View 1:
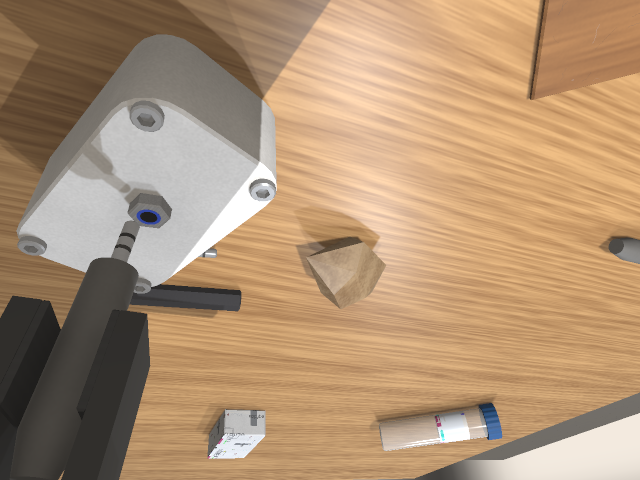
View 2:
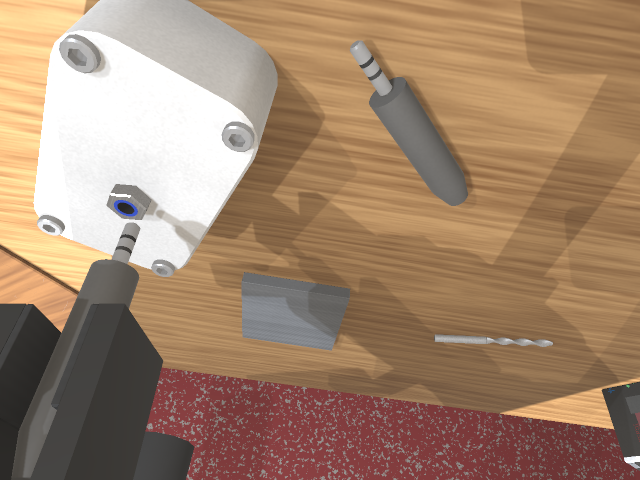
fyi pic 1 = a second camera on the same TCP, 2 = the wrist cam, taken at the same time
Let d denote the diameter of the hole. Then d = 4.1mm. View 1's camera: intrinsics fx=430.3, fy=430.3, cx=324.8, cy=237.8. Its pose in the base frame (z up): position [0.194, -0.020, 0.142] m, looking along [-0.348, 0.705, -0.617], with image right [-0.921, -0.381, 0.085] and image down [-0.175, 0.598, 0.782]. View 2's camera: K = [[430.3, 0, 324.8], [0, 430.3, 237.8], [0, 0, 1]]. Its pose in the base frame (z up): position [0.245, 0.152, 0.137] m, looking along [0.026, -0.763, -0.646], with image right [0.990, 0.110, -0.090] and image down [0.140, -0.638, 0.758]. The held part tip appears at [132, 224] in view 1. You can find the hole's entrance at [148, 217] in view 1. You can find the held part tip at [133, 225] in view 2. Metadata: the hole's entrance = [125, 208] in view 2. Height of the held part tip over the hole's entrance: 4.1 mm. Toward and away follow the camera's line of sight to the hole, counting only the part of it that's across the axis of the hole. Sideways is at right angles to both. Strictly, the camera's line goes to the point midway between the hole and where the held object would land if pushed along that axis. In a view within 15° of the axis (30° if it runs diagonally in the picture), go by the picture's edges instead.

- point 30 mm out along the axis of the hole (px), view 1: [124, 325]
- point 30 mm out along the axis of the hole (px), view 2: [67, 315]
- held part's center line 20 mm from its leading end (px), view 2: [106, 296]
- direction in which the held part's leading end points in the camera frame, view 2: [0.00, -0.77, 0.64]
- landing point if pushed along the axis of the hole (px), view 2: [139, 213]
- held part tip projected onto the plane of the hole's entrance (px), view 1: [136, 211]
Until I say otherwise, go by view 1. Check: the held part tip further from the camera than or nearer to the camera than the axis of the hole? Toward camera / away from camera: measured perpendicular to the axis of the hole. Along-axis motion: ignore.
nearer
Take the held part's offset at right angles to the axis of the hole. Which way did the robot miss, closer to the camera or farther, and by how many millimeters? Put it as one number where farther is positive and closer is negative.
-1.1 mm
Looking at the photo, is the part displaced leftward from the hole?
Yes
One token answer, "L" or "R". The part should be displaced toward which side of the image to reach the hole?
R
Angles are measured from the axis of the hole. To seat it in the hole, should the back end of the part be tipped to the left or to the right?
right
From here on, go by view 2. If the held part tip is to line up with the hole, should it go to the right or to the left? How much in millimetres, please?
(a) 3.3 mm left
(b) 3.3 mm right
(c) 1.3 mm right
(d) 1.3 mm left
a
